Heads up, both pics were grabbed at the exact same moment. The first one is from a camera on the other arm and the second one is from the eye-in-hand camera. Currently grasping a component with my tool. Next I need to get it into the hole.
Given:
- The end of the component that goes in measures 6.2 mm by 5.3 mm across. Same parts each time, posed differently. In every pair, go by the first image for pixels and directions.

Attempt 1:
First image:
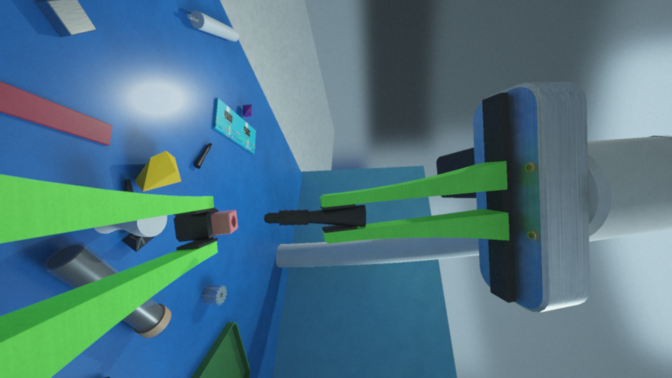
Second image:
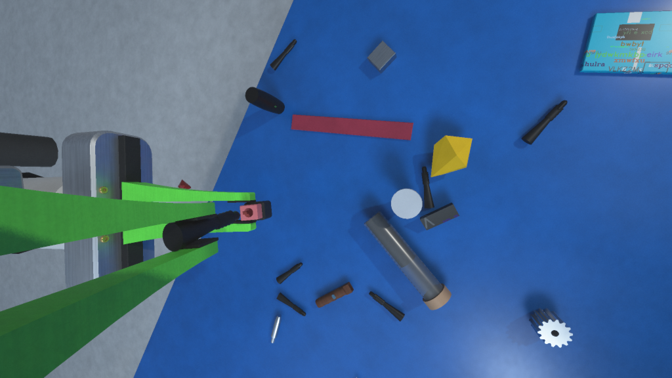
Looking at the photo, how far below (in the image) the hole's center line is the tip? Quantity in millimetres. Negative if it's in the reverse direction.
0.0
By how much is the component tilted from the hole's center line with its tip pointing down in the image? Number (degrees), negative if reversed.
-4
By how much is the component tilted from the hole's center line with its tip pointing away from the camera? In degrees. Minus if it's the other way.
1
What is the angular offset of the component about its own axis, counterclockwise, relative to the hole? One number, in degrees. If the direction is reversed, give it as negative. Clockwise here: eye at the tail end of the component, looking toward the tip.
-1
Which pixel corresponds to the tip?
(265,218)
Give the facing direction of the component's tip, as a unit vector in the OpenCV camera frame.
[-1.00, 0.02, -0.07]
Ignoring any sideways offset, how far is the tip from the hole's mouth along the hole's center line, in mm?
14.7 mm

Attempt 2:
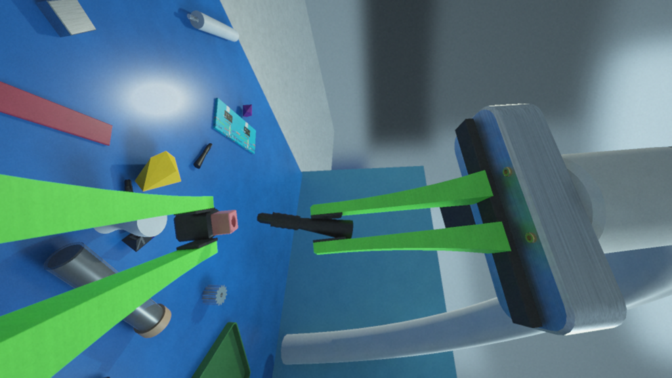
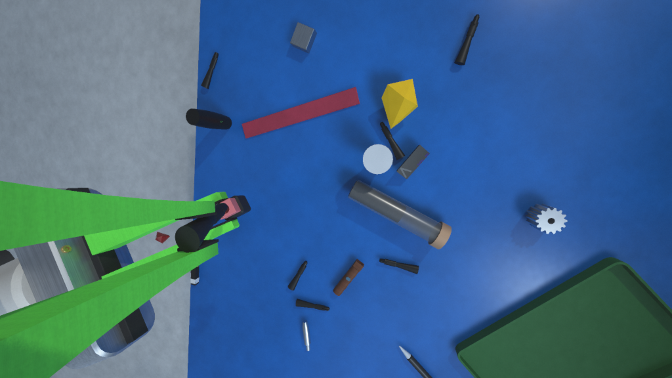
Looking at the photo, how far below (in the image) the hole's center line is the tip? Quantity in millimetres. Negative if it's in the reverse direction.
-0.8
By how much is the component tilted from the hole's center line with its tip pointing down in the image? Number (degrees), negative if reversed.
-14
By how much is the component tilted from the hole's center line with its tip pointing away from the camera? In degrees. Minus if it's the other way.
-5
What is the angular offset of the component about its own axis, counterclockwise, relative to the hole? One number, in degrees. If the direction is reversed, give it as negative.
-14
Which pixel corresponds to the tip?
(257,217)
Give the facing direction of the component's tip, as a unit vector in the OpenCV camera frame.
[-0.97, -0.17, -0.16]
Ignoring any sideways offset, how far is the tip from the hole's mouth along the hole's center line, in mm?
10.1 mm

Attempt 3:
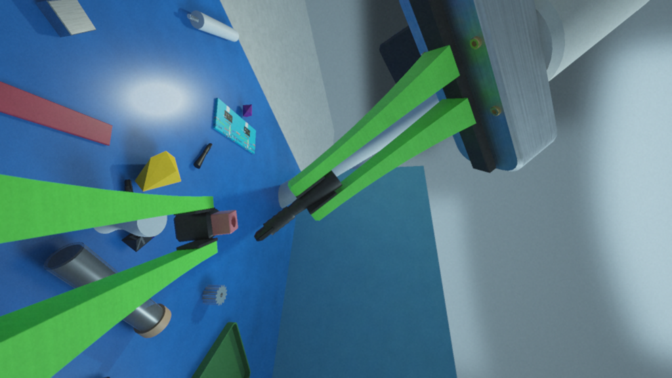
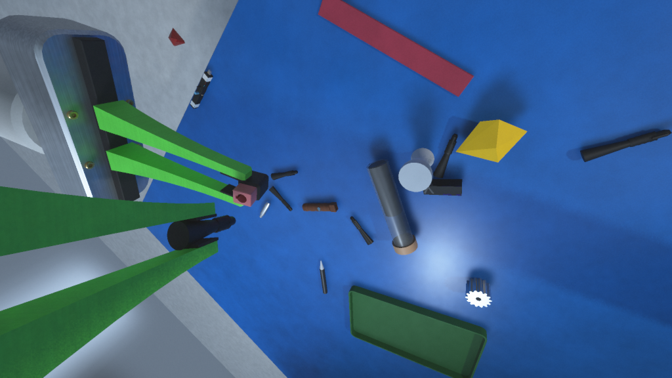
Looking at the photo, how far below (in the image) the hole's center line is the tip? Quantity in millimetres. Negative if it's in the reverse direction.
9.3
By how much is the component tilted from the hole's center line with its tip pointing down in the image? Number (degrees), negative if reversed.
32
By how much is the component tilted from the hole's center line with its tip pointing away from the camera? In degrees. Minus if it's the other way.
5
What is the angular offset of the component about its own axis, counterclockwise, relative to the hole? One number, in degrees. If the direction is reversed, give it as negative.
18
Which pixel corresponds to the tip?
(256,238)
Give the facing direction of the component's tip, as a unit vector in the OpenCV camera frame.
[-0.79, 0.61, -0.07]
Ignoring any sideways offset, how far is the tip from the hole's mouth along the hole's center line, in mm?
9.8 mm

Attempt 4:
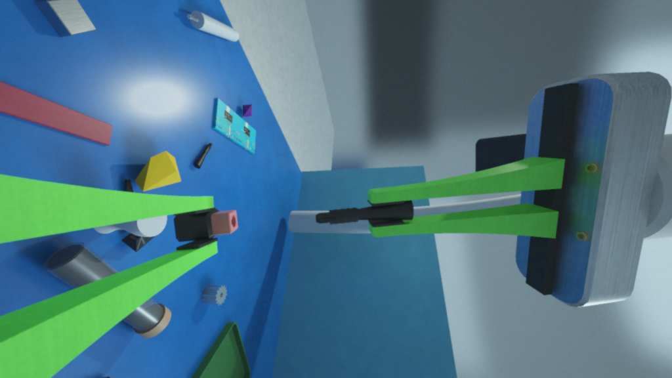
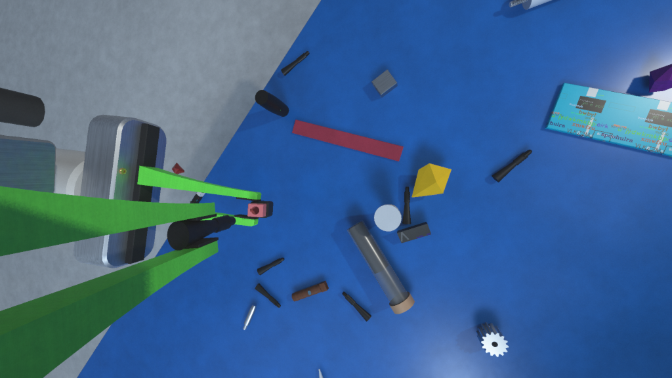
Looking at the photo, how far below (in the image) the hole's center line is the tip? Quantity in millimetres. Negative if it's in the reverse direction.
2.6
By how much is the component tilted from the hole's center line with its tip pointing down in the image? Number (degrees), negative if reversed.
0
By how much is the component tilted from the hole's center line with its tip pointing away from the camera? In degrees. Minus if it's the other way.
0
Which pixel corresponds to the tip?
(315,218)
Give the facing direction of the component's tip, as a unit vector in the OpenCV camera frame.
[-0.99, 0.09, -0.10]
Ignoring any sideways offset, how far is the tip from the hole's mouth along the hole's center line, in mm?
39.2 mm
